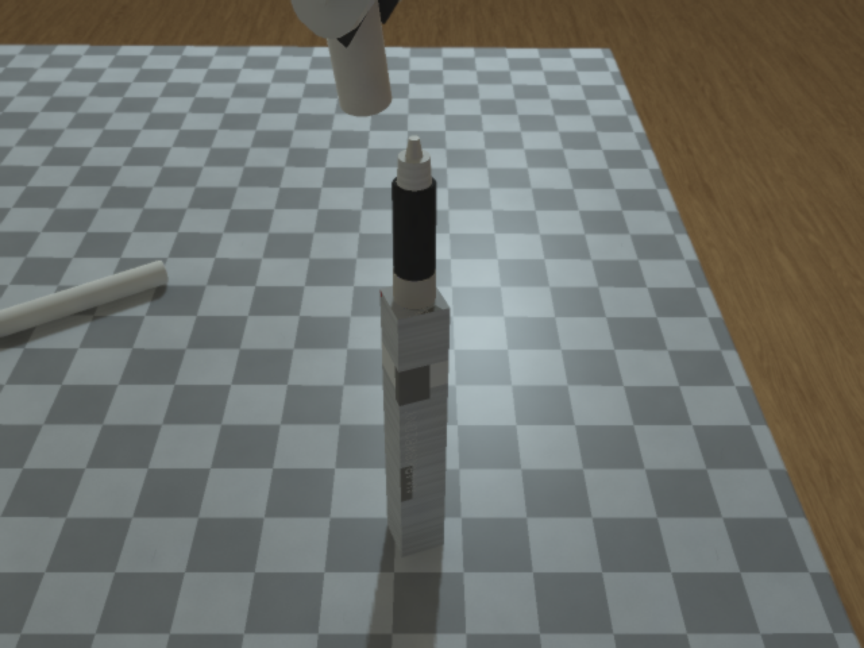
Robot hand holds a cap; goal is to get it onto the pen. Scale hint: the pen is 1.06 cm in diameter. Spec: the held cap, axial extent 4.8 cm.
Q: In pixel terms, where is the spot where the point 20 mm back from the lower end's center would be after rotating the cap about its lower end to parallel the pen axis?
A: (363, 31)
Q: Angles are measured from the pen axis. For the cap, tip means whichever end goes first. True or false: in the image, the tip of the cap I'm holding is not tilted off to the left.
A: True
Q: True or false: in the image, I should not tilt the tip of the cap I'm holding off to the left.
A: False
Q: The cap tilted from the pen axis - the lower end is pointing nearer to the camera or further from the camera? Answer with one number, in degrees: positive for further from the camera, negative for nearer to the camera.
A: 10
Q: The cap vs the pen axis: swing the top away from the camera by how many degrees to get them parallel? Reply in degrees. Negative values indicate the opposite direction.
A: 10
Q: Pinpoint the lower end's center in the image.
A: (366, 101)
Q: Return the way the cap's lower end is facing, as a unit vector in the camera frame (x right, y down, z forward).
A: [0.09, 0.66, 0.75]
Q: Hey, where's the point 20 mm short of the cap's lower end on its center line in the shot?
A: (355, 38)
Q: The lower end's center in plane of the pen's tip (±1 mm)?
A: No
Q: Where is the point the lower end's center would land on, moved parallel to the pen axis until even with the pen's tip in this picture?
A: (367, 137)
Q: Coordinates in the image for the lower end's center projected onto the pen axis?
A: (414, 101)
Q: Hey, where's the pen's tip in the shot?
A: (414, 138)
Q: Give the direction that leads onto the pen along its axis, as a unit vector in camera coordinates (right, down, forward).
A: [-0.01, 0.78, 0.62]
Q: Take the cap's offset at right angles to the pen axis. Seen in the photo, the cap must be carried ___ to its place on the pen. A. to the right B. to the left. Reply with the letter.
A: A
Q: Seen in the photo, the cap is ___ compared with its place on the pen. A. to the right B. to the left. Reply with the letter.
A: B
